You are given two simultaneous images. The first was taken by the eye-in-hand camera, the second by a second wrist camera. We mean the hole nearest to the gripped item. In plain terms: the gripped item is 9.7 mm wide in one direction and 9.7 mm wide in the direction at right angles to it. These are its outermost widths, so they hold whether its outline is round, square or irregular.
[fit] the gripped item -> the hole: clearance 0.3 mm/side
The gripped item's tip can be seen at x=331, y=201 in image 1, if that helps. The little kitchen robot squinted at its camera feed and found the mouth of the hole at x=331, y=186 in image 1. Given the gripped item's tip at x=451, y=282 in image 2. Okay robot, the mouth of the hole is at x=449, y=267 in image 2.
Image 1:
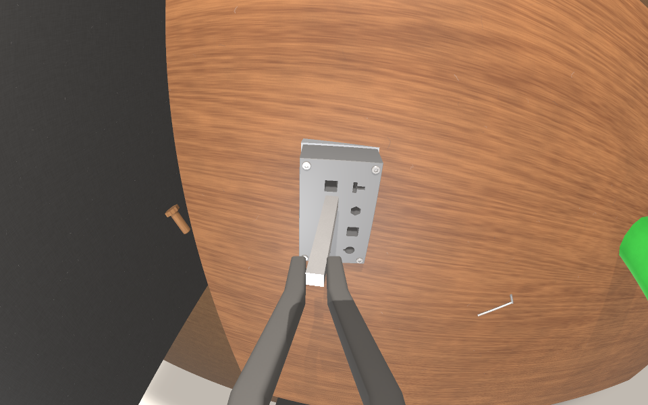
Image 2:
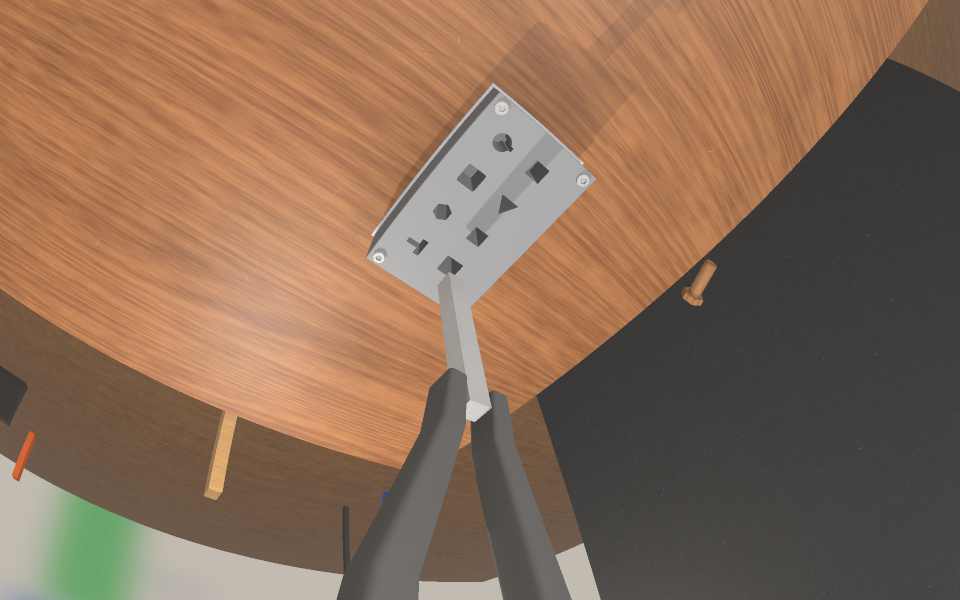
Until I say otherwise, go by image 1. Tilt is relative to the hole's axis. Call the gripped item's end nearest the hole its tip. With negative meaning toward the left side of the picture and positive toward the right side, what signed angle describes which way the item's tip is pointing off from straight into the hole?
+6.8°

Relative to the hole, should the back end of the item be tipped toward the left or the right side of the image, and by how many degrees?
Toward the right side, 6.8 degrees

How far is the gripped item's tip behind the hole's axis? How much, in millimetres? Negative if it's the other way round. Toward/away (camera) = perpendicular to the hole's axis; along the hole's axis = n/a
2.1

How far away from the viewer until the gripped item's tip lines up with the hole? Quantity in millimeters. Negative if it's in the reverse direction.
-2.1
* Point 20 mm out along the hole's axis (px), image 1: x=331, y=199
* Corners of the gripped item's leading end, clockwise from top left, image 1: x=325, y=195, x=338, y=196, x=338, y=207, x=325, y=206
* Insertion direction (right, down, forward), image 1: [0.04, -0.54, 0.84]
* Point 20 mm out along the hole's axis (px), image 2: x=449, y=287
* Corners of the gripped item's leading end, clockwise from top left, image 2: x=448, y=271, x=464, y=280, x=453, y=293, x=437, y=285
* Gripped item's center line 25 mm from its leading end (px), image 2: x=456, y=315
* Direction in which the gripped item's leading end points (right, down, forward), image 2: [-0.13, -0.61, 0.78]
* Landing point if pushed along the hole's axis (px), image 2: x=451, y=263
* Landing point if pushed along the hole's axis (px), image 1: x=331, y=188
